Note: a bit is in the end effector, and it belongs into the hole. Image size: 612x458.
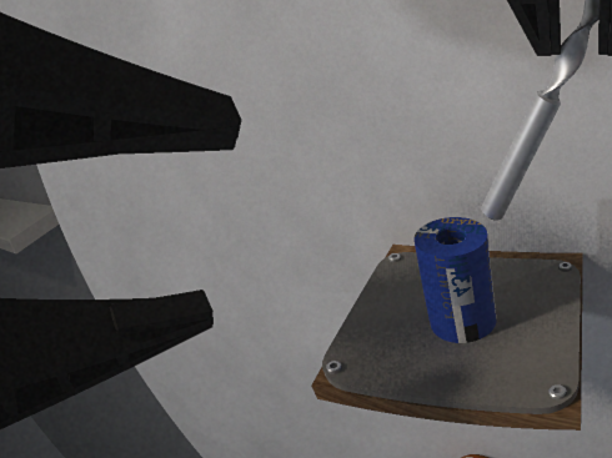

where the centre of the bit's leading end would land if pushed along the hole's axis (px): (491, 217)
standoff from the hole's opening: 1.4 mm
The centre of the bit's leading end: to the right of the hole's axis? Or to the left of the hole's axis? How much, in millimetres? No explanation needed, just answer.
right, 12.5 mm
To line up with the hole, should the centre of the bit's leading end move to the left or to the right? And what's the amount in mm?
left, 12.5 mm
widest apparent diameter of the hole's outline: 30 px
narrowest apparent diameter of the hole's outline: 16 px
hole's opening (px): (450, 235)
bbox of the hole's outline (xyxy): [435, 227, 465, 243]
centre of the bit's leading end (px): (491, 213)
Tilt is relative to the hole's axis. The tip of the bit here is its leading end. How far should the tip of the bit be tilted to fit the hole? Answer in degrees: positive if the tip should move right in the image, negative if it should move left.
+25.4°
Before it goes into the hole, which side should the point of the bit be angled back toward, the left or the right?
It should be angled back toward the right.
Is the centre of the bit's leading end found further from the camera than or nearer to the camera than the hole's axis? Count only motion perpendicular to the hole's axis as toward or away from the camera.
further
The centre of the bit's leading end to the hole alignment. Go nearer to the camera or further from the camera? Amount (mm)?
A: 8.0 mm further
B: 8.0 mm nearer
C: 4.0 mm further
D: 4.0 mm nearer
B
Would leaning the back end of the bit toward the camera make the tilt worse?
Yes
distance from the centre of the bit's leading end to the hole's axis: 14.9 mm
